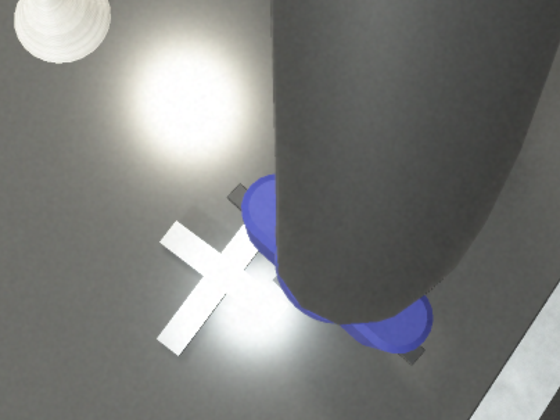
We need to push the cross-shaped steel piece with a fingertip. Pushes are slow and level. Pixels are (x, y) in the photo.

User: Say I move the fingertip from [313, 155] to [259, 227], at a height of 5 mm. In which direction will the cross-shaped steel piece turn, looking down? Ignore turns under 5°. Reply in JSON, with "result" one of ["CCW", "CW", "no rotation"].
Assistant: {"result": "no rotation"}
